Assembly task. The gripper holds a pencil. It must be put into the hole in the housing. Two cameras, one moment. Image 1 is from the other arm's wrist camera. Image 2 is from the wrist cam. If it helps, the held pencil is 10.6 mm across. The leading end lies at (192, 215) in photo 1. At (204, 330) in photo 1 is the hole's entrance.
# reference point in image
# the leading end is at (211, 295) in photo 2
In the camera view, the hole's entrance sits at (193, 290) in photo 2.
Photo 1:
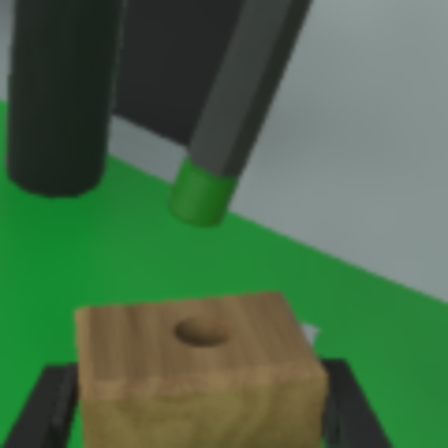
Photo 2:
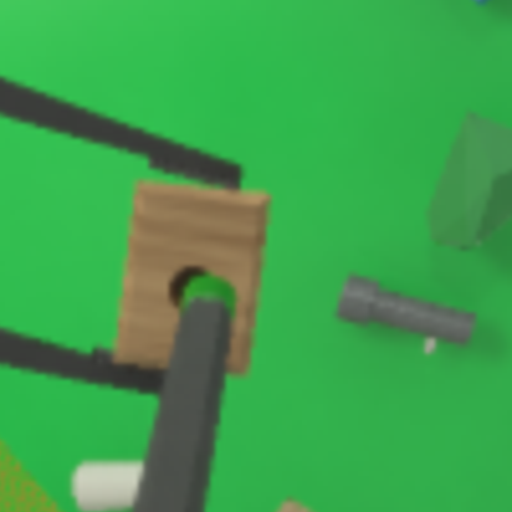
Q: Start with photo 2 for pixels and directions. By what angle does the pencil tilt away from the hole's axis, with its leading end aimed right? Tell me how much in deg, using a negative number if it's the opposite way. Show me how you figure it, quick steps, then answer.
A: Leading end at (211, 295)
50 mm back along its center line: (184, 431)
If it were straight, that would be at (209, 329)
The difference has a component of 24.2 px left
At about 6.24 px/mm, that's 24.2 / 6.24 = 3.9 mm
Its back end leans asin(3.9 / 50) = 4° that way, so its leading end points right
Answer: 4
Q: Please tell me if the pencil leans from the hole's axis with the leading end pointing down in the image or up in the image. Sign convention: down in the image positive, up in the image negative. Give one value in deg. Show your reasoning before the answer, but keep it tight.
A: Leading end at (211, 295)
50 mm back along its center line: (184, 431)
If it were straight, that would be at (209, 329)
The difference has a component of 106.4 px down in the image
At about 5.98 px/mm, that's 106.4 / 5.98 = 17.8 mm
Its back end leans asin(17.8 / 50) = 21° that way, so its leading end points up in the image
Answer: -21
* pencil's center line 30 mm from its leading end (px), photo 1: (255, 61)
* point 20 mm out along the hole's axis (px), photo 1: (205, 235)
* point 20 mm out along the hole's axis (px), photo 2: (191, 300)
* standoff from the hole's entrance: 22.2 mm
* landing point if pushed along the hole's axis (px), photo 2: (211, 285)
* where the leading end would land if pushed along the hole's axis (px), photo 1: (191, 321)
